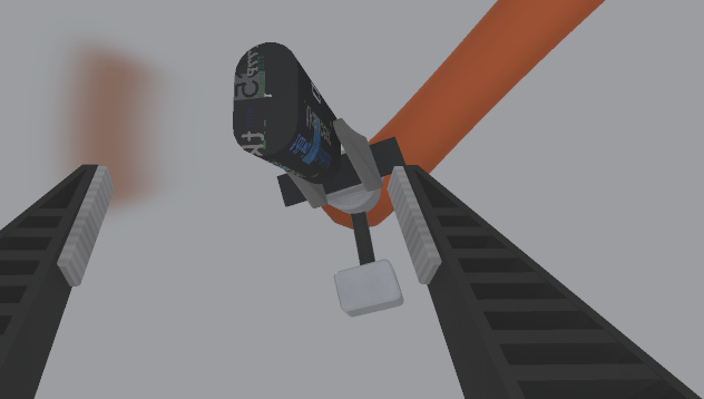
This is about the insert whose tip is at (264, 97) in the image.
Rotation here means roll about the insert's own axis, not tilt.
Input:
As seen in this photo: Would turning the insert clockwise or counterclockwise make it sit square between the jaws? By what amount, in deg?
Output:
17 degrees counterclockwise
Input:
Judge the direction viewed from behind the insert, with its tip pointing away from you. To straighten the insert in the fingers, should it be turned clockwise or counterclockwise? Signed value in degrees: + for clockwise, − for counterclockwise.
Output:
+17
